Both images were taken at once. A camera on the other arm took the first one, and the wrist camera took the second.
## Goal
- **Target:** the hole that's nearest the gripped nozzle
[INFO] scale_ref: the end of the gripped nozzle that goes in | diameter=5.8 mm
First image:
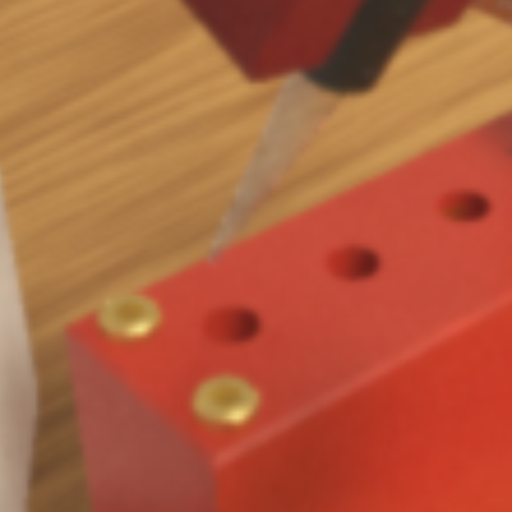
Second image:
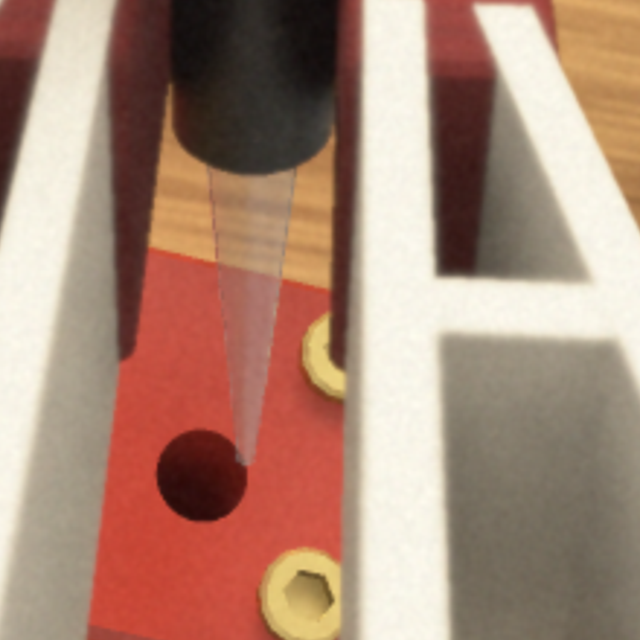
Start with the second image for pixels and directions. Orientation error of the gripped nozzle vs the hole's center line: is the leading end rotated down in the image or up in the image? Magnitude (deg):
25.7 degrees down
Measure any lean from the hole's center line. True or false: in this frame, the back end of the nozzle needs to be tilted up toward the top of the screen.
False
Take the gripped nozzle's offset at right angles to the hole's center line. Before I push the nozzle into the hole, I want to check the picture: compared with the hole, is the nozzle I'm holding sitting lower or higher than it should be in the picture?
lower
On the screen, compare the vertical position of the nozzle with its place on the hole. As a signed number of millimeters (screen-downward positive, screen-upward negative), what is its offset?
+0.9 mm
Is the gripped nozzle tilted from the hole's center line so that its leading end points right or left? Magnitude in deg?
8.6 degrees right
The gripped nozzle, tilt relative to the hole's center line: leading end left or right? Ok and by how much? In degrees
8.6 degrees right
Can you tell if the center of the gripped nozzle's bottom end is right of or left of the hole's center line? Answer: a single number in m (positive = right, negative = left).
0.0015
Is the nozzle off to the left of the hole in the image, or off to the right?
It's off to the right.
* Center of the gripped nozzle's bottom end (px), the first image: (211, 260)
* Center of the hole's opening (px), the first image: (231, 324)
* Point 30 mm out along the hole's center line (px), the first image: (216, 88)
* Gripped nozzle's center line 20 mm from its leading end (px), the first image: (286, 134)
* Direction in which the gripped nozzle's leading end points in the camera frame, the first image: [-0.39, 0.57, 0.73]
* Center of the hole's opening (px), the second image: (202, 475)
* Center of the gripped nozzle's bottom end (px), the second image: (246, 458)
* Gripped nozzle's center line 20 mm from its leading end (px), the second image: (250, 247)
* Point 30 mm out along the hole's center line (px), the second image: (284, 358)
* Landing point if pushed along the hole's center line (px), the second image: (222, 489)
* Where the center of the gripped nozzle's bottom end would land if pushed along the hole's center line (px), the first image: (216, 328)
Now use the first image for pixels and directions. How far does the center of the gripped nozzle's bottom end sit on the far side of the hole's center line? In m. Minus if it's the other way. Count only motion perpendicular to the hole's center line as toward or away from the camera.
-0.0004
